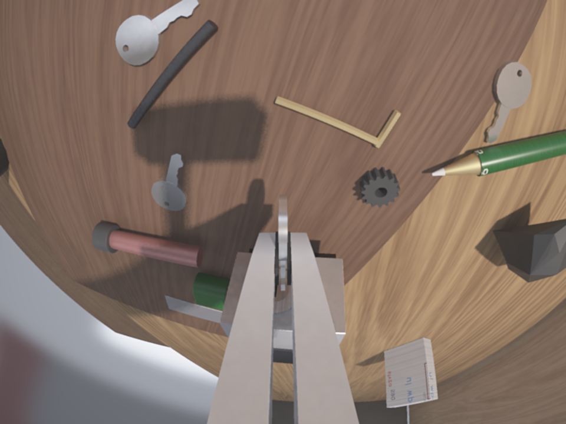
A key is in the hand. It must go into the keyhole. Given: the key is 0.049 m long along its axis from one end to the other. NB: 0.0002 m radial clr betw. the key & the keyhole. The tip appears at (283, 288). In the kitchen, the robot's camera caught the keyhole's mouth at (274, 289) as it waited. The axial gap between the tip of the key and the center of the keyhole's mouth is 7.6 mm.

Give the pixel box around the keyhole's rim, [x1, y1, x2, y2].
[271, 282, 277, 297]
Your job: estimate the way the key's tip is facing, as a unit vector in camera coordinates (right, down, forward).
[0.00, 0.85, 0.53]
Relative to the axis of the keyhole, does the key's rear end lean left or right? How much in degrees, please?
1.8° right
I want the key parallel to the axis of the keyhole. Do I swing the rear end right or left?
left
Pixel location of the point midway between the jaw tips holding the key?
(283, 239)
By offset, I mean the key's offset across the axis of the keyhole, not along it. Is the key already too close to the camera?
Yes
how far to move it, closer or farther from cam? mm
farther, 4 mm
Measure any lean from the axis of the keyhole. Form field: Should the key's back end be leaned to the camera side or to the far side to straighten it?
The back end should be leaned 11.5° to the camera side.
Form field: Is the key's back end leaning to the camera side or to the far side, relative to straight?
The back end leans 11.5° to the far side.
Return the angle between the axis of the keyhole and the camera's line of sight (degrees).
29.3
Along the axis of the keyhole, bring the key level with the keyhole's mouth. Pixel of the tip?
(283, 295)
